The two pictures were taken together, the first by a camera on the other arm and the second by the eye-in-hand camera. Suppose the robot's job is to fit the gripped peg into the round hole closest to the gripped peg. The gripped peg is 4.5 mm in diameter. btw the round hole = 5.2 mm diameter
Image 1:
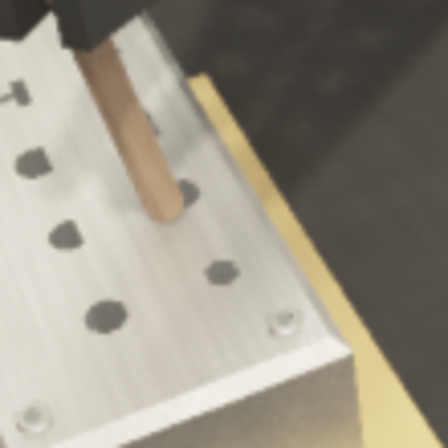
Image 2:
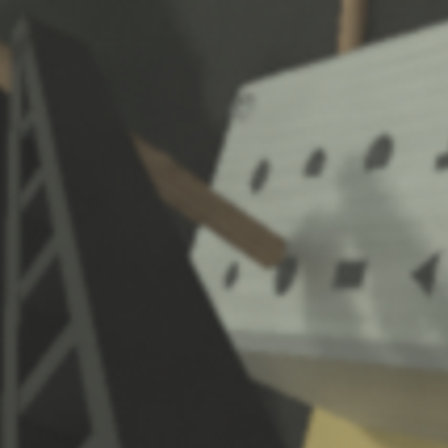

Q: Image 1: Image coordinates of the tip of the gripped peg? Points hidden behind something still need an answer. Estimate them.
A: [167, 209]
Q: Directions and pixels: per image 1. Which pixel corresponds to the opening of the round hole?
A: [179, 194]
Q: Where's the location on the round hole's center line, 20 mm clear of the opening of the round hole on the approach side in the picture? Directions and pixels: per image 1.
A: [153, 62]
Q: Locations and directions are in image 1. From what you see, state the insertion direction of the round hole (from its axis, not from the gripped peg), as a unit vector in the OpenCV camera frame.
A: [-0.01, 0.68, 0.73]
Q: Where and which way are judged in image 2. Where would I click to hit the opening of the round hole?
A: [285, 275]
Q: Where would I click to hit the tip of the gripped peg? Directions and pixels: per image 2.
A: [278, 256]
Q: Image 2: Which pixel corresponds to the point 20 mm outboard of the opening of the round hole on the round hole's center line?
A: [141, 207]
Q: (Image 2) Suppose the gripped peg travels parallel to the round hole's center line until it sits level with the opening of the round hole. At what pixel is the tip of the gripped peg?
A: [281, 257]
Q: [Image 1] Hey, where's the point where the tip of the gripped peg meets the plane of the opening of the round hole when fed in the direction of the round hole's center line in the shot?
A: [167, 212]
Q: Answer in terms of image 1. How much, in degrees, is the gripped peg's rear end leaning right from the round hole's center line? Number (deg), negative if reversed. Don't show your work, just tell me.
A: -9
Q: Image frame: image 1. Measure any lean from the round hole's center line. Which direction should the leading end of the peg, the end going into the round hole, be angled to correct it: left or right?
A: left
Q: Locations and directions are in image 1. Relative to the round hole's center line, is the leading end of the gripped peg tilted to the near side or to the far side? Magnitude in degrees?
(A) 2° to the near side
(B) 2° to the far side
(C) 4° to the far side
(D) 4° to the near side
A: C
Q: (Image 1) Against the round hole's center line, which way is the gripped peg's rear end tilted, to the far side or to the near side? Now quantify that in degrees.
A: Near side, 4°
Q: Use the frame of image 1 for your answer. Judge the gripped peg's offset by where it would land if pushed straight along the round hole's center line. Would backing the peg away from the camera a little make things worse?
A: No
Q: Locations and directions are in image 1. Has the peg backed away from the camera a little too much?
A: No
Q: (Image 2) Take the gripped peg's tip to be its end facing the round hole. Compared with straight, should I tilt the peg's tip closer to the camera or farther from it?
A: Farther from the camera.
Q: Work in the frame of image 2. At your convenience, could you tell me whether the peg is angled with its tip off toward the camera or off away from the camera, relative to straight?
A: Toward
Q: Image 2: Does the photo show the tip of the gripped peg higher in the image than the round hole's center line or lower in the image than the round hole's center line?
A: Higher
